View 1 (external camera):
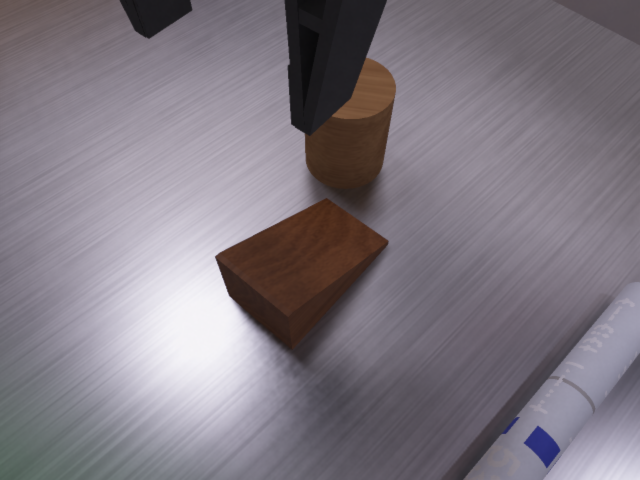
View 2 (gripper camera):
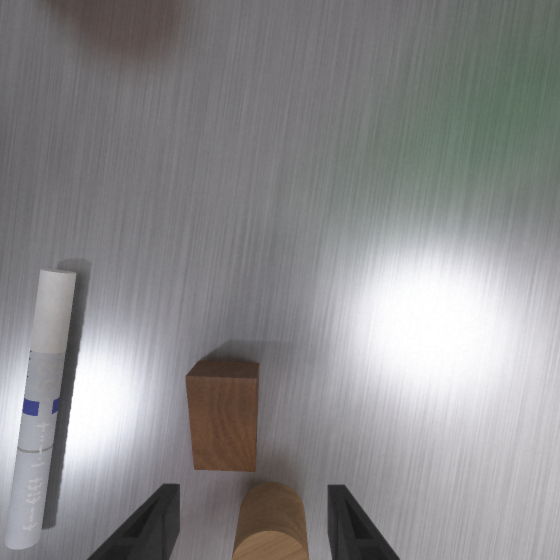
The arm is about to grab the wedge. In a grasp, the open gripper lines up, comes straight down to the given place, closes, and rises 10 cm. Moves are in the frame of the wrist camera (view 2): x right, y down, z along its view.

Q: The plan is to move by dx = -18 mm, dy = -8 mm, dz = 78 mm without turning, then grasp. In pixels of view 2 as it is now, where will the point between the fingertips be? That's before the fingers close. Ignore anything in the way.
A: (226, 408)

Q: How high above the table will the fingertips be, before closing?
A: 11 mm

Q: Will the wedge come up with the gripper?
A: Yes.

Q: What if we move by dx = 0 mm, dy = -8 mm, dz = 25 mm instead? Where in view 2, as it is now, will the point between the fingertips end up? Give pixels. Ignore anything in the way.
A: (257, 450)

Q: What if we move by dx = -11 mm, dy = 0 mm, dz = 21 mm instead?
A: (227, 476)

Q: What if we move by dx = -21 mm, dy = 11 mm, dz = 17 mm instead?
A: (196, 512)

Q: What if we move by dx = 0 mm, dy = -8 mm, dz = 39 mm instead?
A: (259, 436)

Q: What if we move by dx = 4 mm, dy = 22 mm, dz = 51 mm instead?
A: (271, 496)

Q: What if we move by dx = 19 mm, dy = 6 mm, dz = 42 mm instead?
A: (305, 467)

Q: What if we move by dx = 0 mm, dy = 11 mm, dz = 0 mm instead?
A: (253, 543)
